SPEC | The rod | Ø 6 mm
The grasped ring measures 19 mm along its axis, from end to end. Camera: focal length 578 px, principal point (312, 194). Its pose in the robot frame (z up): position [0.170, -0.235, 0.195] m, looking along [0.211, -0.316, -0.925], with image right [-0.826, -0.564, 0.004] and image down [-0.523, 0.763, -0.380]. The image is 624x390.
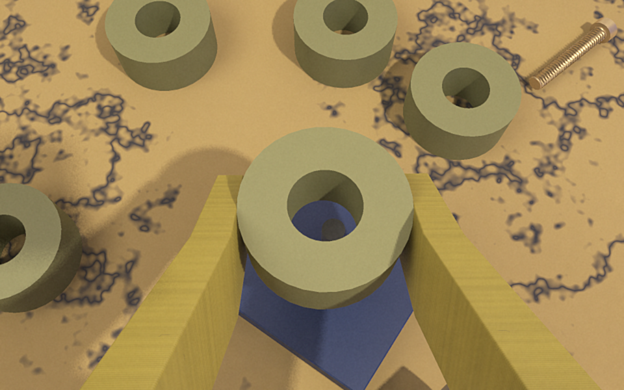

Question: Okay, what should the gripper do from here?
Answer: It's lined up and straight, so push it straight on.
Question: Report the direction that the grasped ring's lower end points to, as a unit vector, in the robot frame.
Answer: [0.00, 0.00, -1.00]
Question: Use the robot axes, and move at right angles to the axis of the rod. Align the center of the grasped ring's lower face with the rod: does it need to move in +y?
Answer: no
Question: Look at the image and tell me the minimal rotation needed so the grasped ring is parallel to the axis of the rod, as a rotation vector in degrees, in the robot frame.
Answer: [0, 0, 0]
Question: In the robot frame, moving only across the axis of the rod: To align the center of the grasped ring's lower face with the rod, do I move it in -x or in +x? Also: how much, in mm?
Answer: -x, 1.6 mm
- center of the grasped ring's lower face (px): (323, 231)
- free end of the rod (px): (333, 229)
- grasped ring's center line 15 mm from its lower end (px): (324, 210)
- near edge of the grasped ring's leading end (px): (315, 309)
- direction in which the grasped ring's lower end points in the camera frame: [-0.01, 0.38, 0.93]
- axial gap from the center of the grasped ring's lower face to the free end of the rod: 1.4 mm
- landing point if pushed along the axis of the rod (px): (323, 233)
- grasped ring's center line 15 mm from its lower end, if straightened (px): (324, 210)
